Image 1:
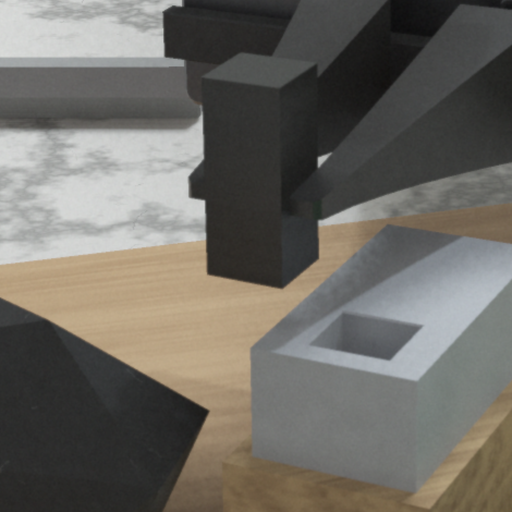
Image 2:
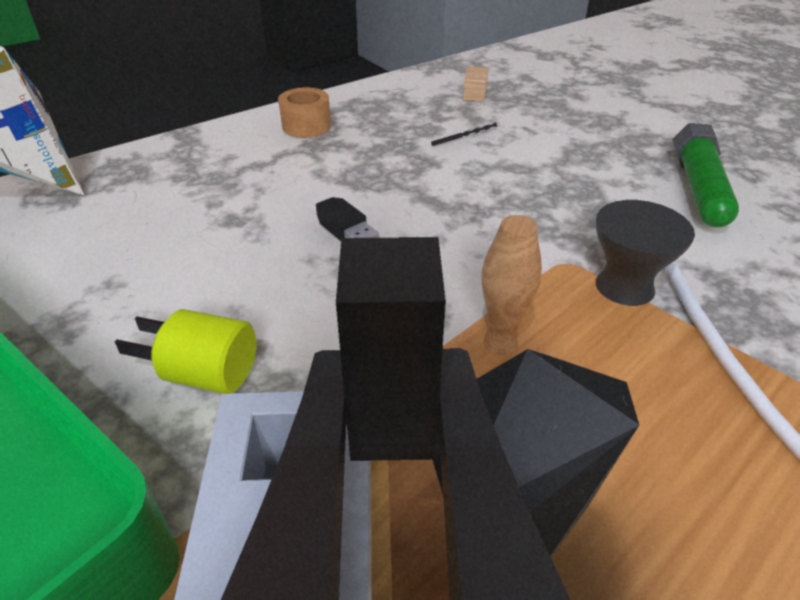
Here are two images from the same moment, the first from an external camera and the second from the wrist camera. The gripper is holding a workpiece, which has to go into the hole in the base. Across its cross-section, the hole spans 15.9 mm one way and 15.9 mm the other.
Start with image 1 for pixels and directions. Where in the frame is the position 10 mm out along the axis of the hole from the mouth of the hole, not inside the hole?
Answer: (365, 284)

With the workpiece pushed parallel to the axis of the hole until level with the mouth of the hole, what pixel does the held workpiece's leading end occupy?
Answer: (264, 308)

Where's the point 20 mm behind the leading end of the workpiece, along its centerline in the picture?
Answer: (261, 167)

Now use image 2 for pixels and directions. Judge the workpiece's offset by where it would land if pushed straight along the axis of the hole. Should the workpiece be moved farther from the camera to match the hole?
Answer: Yes

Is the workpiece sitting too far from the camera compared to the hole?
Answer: No

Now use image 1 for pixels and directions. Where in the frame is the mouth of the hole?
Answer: (365, 334)

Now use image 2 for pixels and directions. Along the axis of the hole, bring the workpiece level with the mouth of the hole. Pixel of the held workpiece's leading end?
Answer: (392, 451)

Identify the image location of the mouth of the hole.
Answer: (286, 443)

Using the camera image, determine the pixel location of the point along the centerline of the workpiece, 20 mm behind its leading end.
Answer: (391, 354)

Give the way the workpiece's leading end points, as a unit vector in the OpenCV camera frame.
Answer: [0.00, 0.75, 0.66]

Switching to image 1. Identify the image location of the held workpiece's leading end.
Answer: (263, 266)

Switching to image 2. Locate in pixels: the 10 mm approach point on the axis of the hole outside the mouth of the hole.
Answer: (280, 413)

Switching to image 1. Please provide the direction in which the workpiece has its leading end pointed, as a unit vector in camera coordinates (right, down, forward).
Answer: [0.05, 0.94, 0.34]

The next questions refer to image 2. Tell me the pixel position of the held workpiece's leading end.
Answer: (392, 425)

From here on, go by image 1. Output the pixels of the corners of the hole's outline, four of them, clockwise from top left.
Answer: (307, 344), (342, 311), (422, 325), (389, 359)

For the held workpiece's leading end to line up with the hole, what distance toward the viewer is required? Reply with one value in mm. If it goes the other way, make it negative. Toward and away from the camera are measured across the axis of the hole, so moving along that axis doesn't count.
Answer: +12
